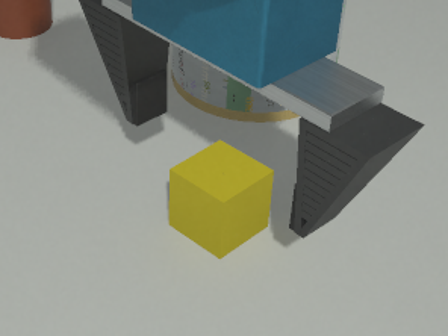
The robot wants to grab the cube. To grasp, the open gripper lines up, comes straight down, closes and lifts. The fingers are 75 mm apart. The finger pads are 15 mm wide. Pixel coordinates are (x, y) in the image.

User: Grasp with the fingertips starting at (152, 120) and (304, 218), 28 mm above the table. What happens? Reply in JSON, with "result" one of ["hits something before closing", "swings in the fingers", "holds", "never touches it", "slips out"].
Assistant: {"result": "never touches it"}
